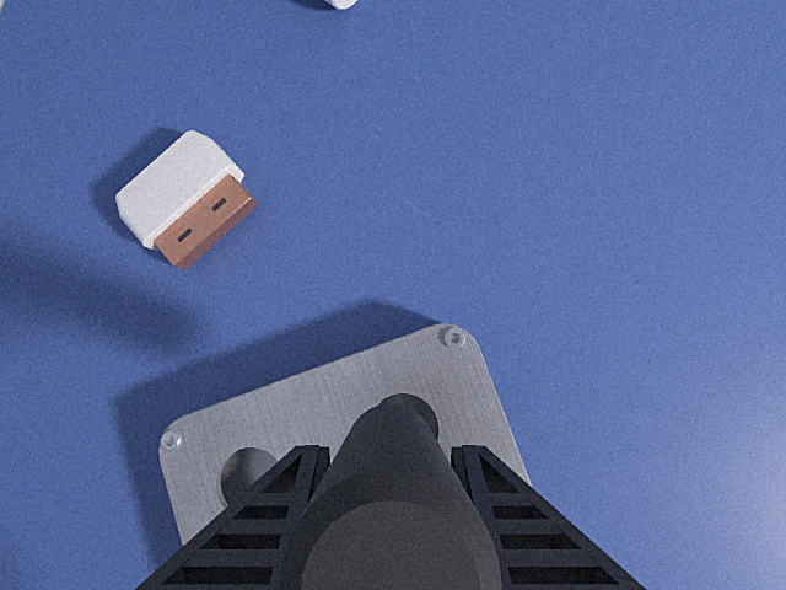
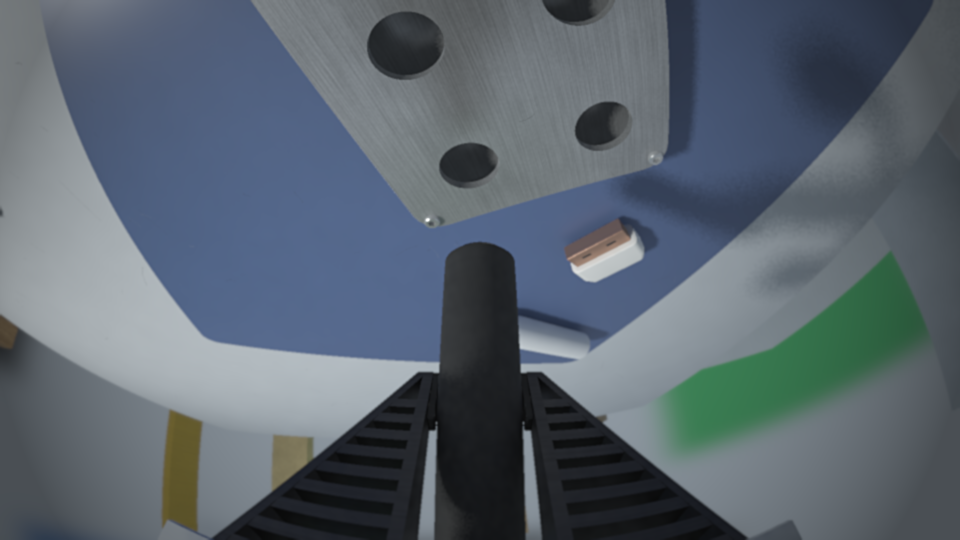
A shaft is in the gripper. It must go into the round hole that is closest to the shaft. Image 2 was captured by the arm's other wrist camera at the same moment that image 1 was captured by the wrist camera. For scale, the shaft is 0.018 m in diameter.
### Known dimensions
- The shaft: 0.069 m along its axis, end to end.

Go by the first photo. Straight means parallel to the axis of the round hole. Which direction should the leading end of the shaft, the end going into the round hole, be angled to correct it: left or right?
right
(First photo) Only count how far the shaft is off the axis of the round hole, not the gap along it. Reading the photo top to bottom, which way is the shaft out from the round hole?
Toward the top
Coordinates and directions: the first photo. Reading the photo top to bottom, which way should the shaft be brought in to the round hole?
Toward the bottom
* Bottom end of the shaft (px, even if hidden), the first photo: [390, 447]
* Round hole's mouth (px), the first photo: [403, 429]
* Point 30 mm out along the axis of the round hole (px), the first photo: [393, 447]
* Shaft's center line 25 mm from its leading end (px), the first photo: [390, 473]
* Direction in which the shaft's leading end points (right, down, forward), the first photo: [0.00, 0.13, 0.99]
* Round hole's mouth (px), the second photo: [469, 166]
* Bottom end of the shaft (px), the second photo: [479, 258]
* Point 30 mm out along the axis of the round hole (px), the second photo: [477, 239]
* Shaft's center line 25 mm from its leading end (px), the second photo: [479, 349]
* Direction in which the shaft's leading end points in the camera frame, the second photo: [0.00, -0.84, 0.55]
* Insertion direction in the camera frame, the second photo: [-0.09, -0.83, 0.55]
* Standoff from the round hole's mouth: 35.3 mm
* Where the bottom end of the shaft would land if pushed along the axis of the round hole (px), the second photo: [470, 169]
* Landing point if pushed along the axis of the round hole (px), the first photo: [402, 426]
